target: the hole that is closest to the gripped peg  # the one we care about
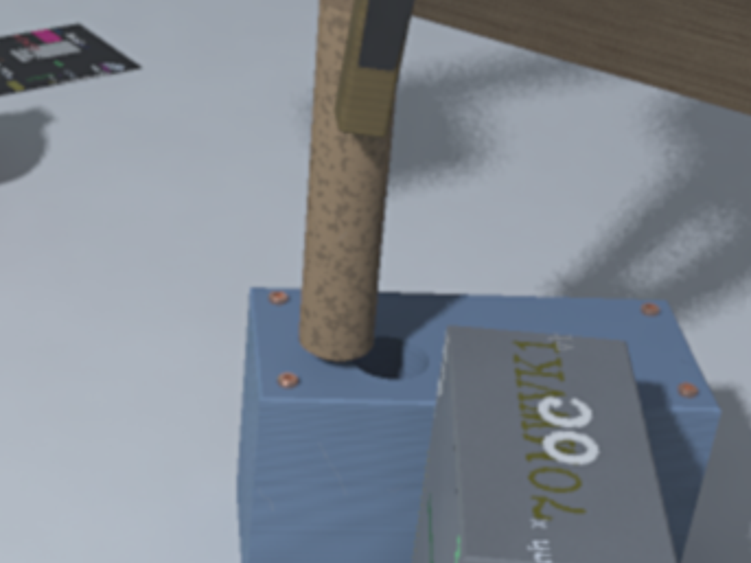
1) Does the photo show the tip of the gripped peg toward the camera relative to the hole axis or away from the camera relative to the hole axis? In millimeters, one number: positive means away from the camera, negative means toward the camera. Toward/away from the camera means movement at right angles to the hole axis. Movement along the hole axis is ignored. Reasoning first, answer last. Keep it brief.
Lower end at [336, 339], hole at [389, 357]
Gap along the axis ≈ 4.2 mm
Pushed straight in, it lands at [334, 357]
Its miss has a component of 6.1 px toward the camera
Scale that way ≈ 2.75 px/mm
Offset = 6.1 / 2.75 = 2.2 mm
Answer: -2.2
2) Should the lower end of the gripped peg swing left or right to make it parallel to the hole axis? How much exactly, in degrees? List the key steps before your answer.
Lower end at [336, 339]
30 mm back along its center line: [346, 200]
If it were straight, that would be at [350, 199]
The difference has a component of 3.6 px left
At about 5.49 px/mm, that's 3.6 / 5.49 = 0.7 mm
Its back end leans asin(0.7 / 30) = 1° that way, so its lower end points right
Answer: 1 degree left
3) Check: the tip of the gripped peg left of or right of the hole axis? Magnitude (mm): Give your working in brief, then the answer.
Lower end at [336, 339], hole at [389, 357]
Gap along the axis ≈ 4.2 mm
Pushed straight in, it lands at [334, 357]
Its miss has a component of 55.1 px left
Scale that way ≈ 5.14 px/mm
Offset = 55.1 / 5.14 = 10.7 mm
Answer: 10.7 mm left
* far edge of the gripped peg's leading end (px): [338, 319]
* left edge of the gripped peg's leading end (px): [298, 335]
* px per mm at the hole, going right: 5.1
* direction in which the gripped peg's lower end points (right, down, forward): [-0.08, 0.81, 0.58]
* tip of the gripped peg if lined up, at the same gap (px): [391, 339]
